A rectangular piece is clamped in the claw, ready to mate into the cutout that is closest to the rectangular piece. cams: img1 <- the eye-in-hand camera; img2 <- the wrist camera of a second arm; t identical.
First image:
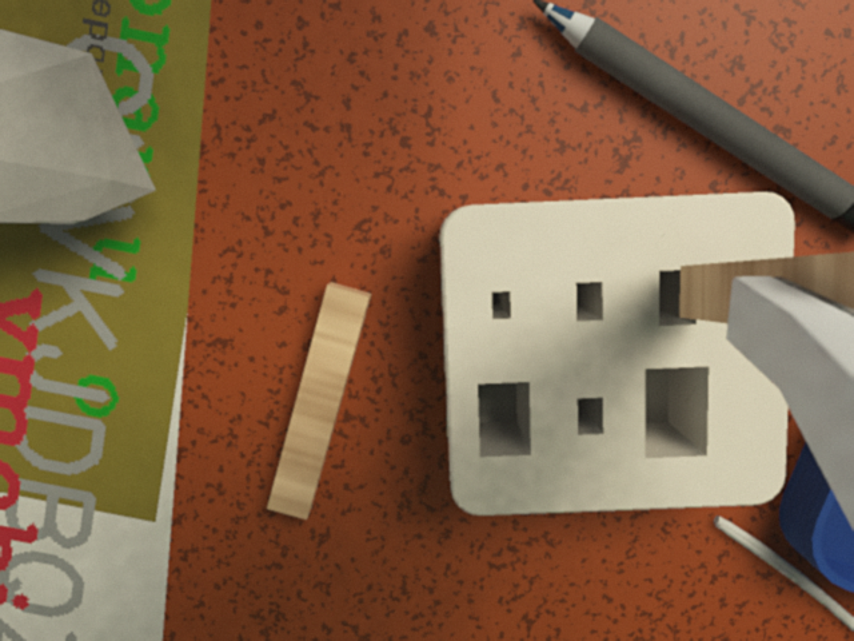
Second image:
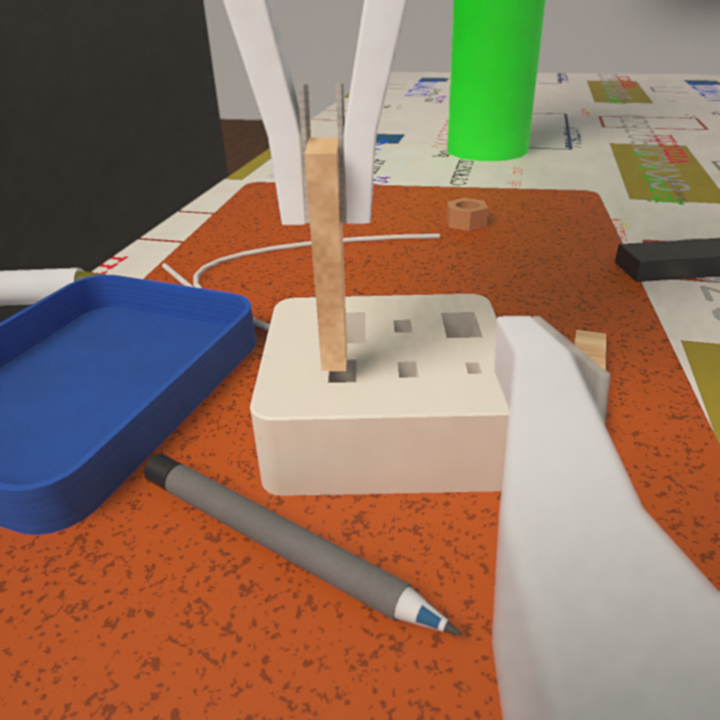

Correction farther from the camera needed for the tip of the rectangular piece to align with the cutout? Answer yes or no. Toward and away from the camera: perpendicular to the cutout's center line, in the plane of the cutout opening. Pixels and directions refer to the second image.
Yes
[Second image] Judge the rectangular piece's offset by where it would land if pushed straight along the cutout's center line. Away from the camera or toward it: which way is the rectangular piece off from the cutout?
toward
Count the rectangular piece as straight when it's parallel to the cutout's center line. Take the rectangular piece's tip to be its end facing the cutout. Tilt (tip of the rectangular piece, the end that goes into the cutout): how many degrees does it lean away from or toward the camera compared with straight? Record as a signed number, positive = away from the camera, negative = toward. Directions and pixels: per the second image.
5°
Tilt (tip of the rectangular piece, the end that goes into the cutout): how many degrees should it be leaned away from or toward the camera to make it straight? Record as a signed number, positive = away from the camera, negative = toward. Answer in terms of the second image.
-5°
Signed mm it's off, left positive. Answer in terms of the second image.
2.5 mm
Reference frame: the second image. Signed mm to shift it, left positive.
-2.5 mm
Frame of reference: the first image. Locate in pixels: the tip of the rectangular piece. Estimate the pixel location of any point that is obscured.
[696, 291]
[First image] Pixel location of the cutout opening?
[678, 297]
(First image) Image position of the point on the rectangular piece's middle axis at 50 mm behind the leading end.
[799, 293]
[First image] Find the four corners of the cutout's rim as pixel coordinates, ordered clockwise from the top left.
[659, 270], [697, 269], [696, 324], [658, 326]
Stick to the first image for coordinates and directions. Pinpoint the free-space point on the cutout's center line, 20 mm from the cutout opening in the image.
[708, 307]
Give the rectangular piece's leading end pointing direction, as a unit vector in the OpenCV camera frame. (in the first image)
[0.02, -0.06, 1.00]
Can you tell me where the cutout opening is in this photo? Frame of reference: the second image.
[342, 371]
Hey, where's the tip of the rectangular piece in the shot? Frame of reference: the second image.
[334, 359]
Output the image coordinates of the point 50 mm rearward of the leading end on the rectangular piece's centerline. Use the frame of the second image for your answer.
[326, 225]
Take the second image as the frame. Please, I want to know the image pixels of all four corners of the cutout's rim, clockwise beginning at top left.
[329, 360], [356, 359], [356, 382], [327, 383]
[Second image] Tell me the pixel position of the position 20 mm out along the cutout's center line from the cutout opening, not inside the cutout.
[340, 321]
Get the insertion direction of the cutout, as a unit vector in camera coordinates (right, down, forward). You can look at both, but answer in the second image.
[0.03, 0.84, 0.54]
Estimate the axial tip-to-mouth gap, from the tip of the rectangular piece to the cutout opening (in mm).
6.5 mm
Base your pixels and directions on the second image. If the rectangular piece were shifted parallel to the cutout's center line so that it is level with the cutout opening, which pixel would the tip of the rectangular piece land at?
[335, 374]
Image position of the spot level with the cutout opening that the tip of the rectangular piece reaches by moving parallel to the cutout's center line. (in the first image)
[687, 288]
